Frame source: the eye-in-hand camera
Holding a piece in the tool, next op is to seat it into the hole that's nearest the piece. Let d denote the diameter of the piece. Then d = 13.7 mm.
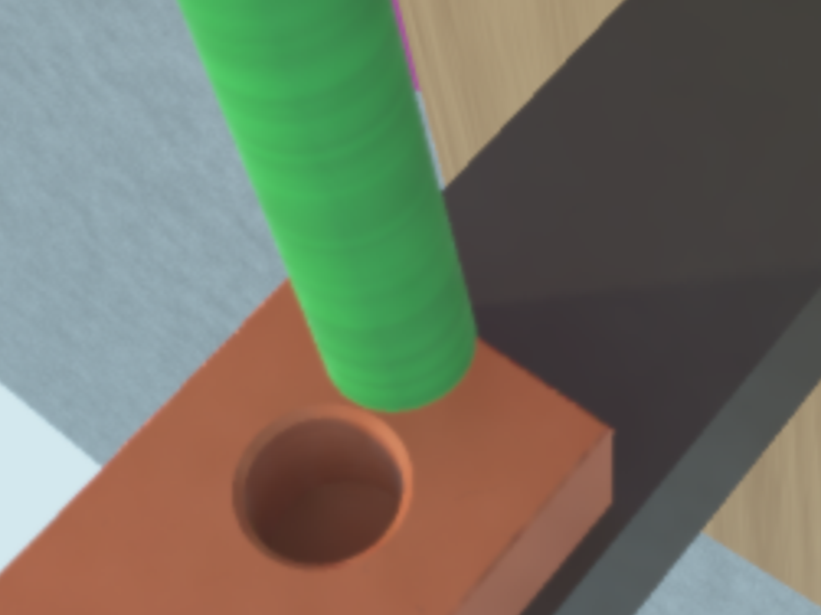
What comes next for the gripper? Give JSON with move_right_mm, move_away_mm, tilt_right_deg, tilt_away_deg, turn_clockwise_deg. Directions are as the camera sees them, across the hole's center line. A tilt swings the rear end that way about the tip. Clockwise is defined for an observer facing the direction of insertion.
{"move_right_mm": -9.9, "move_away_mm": -7.9, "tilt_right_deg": 4, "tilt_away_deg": -4, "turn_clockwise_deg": 0}
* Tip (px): [400, 344]
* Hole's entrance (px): [322, 485]
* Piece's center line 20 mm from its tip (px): [356, 210]
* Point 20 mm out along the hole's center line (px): [287, 381]
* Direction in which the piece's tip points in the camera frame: [0.15, 0.54, 0.83]
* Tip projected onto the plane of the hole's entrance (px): [408, 382]
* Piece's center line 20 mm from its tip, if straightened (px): [375, 220]
